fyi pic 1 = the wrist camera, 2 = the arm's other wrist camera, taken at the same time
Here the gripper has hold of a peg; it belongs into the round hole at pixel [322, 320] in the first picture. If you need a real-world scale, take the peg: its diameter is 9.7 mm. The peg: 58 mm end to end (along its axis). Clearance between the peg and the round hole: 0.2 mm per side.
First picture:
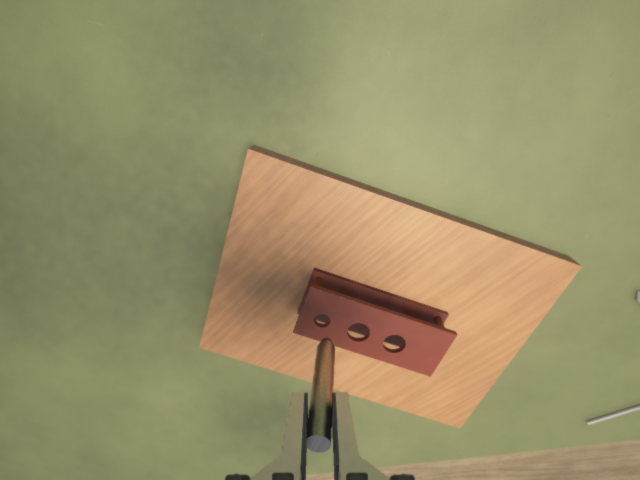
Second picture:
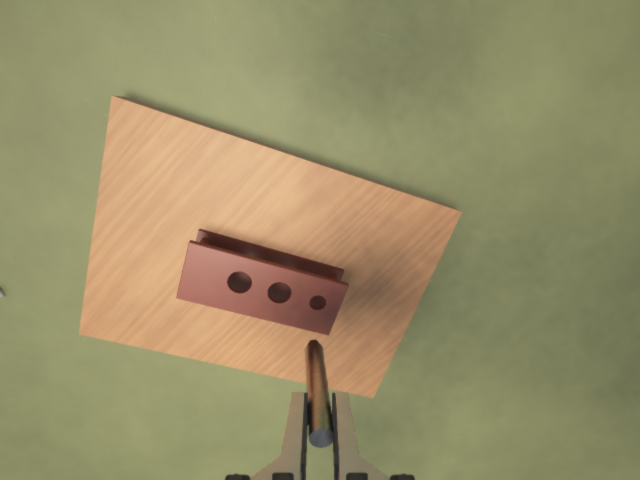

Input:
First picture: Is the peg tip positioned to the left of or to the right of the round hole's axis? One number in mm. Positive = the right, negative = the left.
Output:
3.6
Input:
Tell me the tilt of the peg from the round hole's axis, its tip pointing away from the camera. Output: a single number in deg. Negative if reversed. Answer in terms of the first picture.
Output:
0
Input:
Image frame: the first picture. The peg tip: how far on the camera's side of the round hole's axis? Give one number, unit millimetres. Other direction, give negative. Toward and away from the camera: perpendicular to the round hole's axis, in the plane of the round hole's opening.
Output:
8.2
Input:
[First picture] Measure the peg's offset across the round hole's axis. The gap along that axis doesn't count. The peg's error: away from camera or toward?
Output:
Toward the camera.
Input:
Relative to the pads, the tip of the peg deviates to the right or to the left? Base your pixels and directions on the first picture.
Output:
Right
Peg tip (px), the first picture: (326, 341)
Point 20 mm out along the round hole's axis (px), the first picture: (319, 342)
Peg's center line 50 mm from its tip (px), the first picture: (319, 426)
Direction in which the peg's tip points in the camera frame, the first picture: [0.07, -0.41, 0.91]
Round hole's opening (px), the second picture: (317, 302)
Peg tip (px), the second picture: (313, 343)
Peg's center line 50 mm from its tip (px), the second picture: (320, 421)
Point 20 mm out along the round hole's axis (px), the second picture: (320, 321)
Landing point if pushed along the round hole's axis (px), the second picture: (310, 314)
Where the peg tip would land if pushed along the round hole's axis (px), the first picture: (329, 310)
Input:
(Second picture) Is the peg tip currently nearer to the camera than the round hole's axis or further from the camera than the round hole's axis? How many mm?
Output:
Further, 7.5 mm
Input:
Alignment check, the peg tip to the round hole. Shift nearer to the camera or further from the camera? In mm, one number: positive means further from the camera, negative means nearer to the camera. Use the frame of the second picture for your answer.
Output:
-7.5
